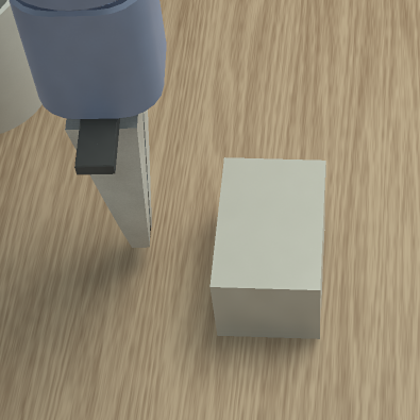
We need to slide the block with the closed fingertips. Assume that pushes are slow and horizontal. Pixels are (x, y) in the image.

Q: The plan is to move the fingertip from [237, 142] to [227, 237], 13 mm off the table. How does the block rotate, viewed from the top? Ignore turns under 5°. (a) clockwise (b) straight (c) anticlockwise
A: c
